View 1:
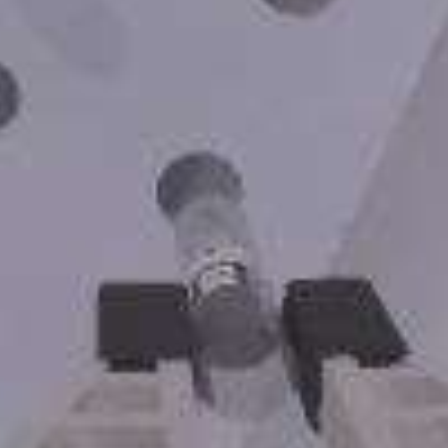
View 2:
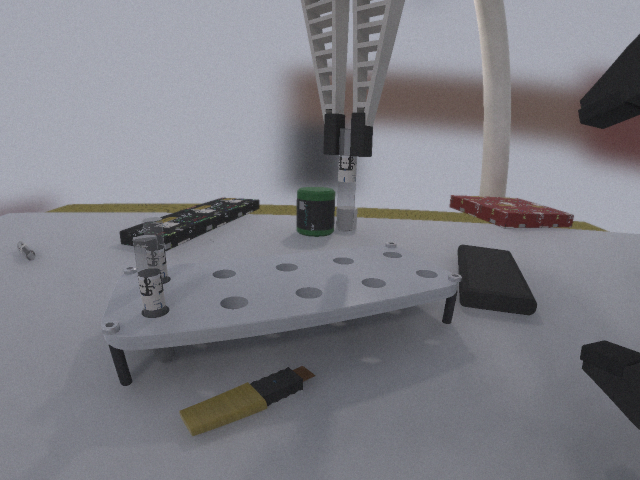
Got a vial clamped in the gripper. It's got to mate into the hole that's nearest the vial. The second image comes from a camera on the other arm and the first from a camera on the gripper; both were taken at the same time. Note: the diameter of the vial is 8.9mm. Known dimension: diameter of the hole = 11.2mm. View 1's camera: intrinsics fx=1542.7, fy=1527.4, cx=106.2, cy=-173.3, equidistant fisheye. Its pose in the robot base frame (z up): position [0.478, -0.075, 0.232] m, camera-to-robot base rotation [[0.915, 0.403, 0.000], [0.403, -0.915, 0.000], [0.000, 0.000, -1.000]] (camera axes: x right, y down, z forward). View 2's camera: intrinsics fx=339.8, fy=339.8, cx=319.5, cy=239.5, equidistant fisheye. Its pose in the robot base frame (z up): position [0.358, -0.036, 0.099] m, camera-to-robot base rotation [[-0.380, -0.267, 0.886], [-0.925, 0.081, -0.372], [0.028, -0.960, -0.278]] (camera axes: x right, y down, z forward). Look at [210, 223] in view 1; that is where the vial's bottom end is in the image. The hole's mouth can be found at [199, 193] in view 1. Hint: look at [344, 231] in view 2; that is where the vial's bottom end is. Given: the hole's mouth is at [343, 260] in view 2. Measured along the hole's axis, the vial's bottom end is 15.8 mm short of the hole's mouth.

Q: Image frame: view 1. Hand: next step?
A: It's lined up and straight, so guide it straight in.
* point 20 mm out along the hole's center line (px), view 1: [210, 234]
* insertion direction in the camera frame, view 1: [0.00, 0.00, 1.00]
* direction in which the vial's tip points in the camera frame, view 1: [0.01, 0.00, 1.00]
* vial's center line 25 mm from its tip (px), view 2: [346, 183]
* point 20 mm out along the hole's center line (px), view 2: [345, 223]
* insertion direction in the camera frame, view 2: [-0.03, 0.96, 0.28]
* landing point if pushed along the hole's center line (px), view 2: [342, 260]
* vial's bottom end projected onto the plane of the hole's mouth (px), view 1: [202, 192]
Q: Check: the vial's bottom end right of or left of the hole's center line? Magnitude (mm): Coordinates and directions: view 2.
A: 0.4 mm left
